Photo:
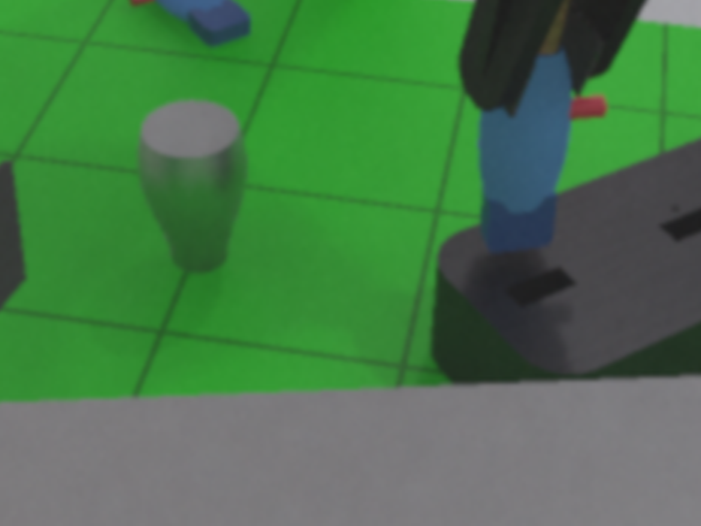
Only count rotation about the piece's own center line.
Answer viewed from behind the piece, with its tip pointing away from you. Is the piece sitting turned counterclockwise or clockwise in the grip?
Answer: clockwise
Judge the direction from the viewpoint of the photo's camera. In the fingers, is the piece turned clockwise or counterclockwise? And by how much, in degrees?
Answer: 20 degrees clockwise
